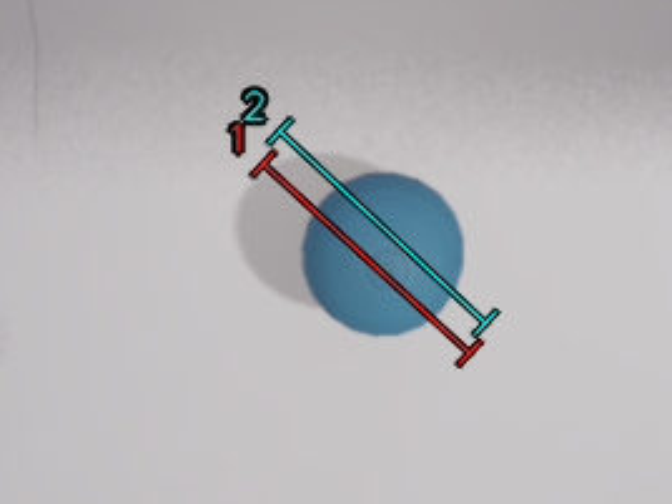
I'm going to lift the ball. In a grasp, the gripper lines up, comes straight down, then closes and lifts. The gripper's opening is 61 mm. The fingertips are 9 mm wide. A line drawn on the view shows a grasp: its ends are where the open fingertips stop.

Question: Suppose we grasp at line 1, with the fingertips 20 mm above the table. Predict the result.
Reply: It's held firmly, and lifts cleanly.
